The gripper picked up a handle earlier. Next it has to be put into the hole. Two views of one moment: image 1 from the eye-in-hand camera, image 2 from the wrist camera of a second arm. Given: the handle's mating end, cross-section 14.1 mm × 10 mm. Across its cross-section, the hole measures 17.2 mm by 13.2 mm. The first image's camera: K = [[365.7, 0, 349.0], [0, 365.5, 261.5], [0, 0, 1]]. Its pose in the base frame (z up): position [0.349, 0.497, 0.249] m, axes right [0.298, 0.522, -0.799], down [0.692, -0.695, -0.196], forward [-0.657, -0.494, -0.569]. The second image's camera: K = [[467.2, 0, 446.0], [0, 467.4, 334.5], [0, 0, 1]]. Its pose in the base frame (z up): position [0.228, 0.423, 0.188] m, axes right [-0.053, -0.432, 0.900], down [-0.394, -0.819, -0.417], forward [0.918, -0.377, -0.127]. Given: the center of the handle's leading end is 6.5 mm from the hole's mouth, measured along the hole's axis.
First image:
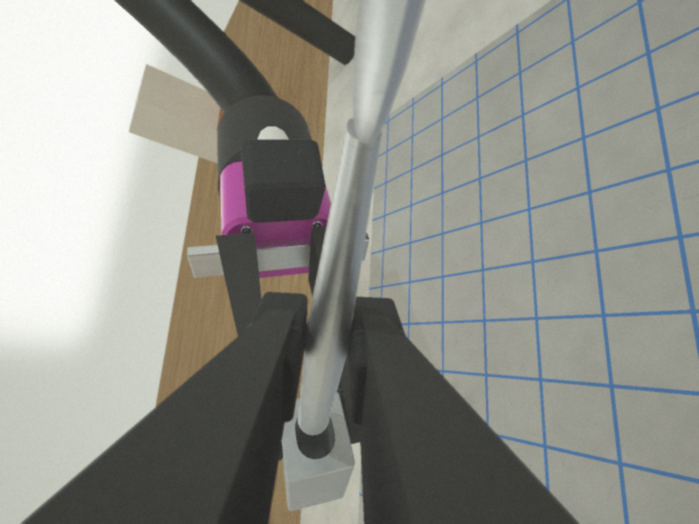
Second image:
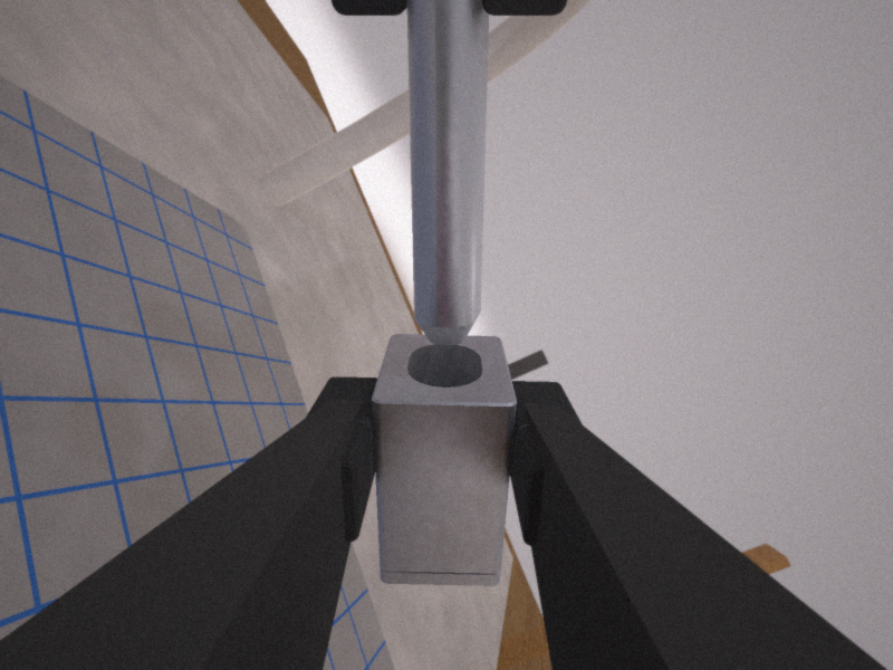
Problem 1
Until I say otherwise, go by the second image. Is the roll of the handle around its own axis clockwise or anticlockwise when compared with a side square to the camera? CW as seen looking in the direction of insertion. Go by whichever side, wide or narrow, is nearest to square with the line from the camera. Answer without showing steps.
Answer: clockwise
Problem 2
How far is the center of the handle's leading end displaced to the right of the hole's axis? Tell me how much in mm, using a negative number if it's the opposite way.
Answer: 0
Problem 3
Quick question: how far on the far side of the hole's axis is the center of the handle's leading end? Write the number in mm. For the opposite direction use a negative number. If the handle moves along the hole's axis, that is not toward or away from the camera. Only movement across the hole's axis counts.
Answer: -3
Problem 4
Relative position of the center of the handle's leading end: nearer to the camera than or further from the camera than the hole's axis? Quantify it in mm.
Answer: nearer, 3 mm
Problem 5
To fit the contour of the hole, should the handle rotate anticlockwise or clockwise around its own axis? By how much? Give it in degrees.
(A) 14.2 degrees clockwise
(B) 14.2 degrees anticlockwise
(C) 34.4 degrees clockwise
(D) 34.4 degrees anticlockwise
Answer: B
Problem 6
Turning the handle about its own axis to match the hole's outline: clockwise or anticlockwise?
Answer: anticlockwise
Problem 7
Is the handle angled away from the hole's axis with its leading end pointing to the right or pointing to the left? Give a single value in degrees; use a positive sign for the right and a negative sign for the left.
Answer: 1.2
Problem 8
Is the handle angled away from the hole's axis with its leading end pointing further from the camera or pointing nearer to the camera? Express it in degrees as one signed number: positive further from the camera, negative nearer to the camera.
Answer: -3.1
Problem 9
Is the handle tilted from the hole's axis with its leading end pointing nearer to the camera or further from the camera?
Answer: nearer
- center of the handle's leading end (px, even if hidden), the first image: [313, 417]
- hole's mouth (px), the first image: [315, 432]
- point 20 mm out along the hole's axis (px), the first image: [317, 407]
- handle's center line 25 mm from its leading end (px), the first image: [318, 385]
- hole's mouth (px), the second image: [445, 363]
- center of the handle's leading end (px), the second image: [448, 336]
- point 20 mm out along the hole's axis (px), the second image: [447, 253]
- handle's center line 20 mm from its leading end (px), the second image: [448, 214]
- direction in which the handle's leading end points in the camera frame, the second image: [0.00, 0.94, 0.34]
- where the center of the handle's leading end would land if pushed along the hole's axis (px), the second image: [447, 370]
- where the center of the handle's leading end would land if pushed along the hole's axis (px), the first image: [312, 424]
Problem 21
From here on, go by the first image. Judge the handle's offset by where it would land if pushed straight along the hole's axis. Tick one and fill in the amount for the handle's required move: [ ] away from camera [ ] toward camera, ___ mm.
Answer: Toward camera, 3 mm
